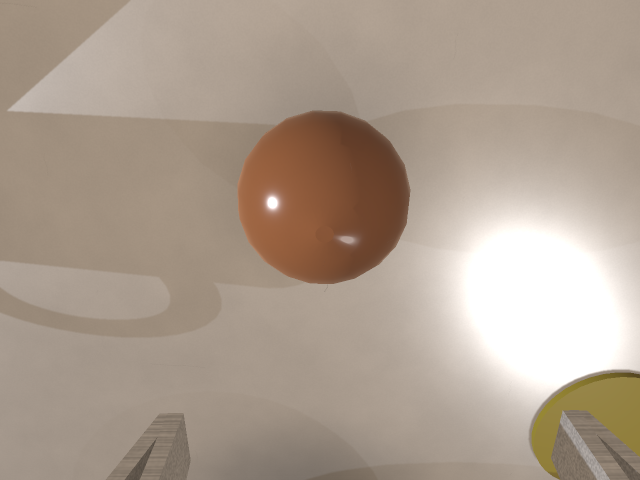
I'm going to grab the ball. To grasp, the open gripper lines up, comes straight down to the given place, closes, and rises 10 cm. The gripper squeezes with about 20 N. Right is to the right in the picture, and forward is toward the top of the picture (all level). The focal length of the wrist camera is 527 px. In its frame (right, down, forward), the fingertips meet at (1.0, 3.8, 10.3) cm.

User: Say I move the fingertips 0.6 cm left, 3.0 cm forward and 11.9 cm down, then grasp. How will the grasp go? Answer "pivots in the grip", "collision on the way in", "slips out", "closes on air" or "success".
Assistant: slips out

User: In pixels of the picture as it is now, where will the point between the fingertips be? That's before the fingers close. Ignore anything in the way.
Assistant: (329, 133)
